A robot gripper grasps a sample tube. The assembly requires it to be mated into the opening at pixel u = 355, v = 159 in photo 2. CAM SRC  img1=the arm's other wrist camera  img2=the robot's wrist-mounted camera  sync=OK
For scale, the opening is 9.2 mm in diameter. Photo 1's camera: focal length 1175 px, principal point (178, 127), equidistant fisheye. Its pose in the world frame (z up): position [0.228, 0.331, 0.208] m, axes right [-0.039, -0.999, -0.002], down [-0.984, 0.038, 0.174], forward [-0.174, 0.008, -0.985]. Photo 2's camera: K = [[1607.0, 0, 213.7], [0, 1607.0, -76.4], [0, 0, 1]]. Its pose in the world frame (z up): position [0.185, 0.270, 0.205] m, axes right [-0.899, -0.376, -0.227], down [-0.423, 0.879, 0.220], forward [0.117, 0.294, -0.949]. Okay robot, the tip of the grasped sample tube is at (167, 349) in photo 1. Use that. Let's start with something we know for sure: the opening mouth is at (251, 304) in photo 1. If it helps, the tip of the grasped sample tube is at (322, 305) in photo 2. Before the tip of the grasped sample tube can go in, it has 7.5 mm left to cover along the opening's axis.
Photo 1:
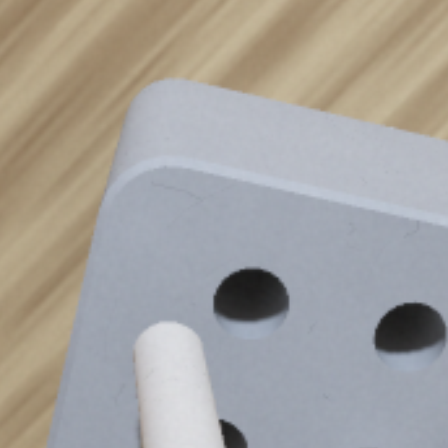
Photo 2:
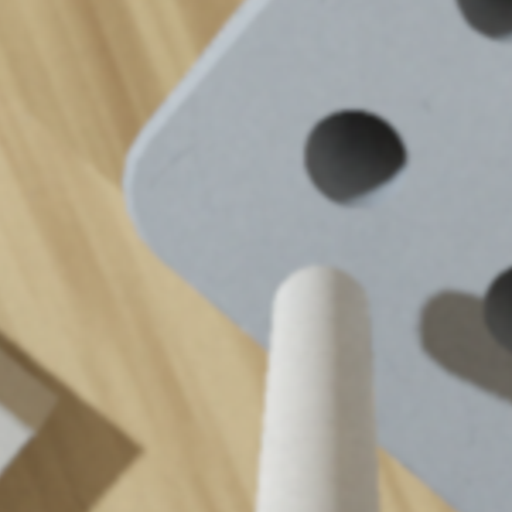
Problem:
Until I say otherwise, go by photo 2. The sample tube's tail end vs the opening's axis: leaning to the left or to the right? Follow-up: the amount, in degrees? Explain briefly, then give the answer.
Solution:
Tip at (322, 305)
30 mm back along its center line: (319, 503)
If it were straight, that would be at (248, 506)
The difference has a component of 64.4 px to the right
At about 15.33 px/mm, that's 64.4 / 15.33 = 4.2 mm
Its tail end leans asin(4.2 / 30) = 8° that way, so its tip points to the left
Answer: right, 8°
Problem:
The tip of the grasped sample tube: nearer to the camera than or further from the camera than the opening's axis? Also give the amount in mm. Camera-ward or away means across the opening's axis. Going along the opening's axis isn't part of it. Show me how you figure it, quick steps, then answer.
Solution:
Photo 2: tip at (322, 305), opening at (355, 159)
Photo 1: tip at (167, 349), opening at (251, 304)
Let g be the gap along the axis, d the offset away from photo 2's camera, and s the offset to the right in photo 2
s ≈ 1.8 mm
In photo 2 it looks 12.4 mm out along the axis: 0.38 g + 0.92 d - 0.02 s = 12.4
In photo 1 it looks -10.4 mm across the axis (right is positive): -1.0 d - 0.07 s = -10.4
Solving: g = 7.9 mm, d = 10.3 mm
Answer: further, 10.3 mm
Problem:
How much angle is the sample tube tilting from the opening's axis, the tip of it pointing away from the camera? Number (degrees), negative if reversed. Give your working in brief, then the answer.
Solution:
If it were straight, the sample tube would be seen about 28° from end-on
It's seen about 25° from end-on
Its tail end leans 28 - 25 = 3° nearer to the camera, so its tip points further from the camera
Answer: 3
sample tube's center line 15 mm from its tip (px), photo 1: (178, 417)
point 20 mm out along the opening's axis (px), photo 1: (262, 364)
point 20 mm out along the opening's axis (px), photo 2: (317, 254)
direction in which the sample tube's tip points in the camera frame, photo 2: [0.07, -0.20, 0.98]
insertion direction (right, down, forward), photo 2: [0.23, -0.22, 0.95]
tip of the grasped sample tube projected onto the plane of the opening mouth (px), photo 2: (336, 268)
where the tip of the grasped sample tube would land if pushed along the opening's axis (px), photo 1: (168, 327)
